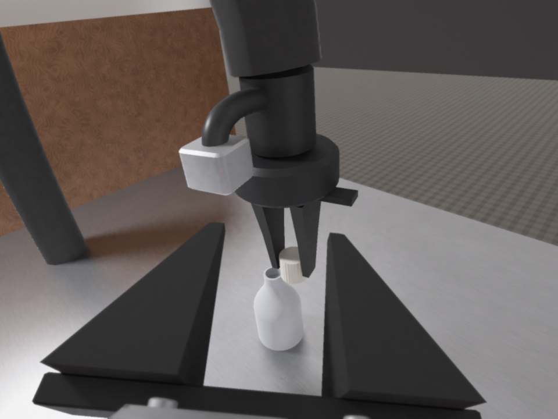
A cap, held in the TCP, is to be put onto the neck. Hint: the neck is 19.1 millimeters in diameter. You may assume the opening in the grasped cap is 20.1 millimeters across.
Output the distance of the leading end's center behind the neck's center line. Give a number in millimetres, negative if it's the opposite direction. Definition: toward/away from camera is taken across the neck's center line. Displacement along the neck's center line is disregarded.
-10.5
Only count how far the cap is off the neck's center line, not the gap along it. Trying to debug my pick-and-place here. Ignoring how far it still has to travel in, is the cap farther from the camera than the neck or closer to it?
Closer
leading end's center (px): [294, 274]
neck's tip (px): [273, 272]
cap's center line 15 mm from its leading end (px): [293, 262]
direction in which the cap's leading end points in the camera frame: [0.09, 0.85, 0.52]
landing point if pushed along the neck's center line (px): [294, 278]
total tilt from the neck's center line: 0 deg
